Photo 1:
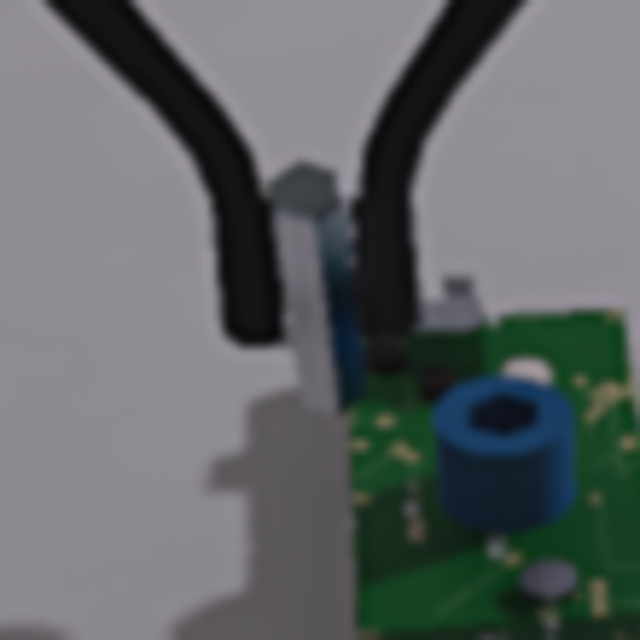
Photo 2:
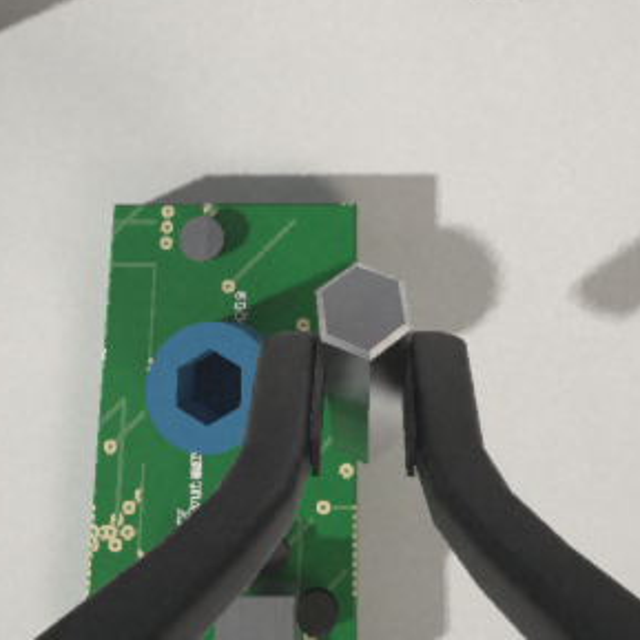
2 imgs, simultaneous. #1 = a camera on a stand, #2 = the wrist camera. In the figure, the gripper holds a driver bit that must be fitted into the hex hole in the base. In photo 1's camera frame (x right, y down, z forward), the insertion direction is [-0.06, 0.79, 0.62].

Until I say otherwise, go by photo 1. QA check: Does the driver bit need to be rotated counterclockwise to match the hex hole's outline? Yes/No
No
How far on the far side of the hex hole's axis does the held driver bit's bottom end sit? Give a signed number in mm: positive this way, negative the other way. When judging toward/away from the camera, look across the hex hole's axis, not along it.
5.1
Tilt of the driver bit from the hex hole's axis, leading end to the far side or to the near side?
Far side
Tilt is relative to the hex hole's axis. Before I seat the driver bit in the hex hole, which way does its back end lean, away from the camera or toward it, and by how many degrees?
Toward the camera, by 21 degrees.
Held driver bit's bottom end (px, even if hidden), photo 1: (332, 388)
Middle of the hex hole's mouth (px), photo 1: (503, 414)
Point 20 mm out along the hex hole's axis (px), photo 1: (496, 284)
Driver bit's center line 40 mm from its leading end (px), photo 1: (307, 200)
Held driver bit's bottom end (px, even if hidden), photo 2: (363, 427)
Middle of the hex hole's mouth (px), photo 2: (208, 387)
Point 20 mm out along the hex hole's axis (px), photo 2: (176, 400)
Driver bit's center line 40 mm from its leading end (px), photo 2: (363, 316)
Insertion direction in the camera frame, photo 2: [0.01, 0.24, 0.97]
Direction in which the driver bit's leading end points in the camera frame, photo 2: [0.00, 0.58, 0.82]
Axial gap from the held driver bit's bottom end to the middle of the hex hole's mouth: 2.2 mm
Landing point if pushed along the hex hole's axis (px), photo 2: (363, 425)
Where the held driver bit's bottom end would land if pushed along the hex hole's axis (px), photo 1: (333, 401)
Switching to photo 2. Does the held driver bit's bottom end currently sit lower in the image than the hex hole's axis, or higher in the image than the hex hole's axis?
Lower
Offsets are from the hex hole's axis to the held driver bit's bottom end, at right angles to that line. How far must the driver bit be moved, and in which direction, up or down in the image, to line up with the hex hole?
5.1 mm up
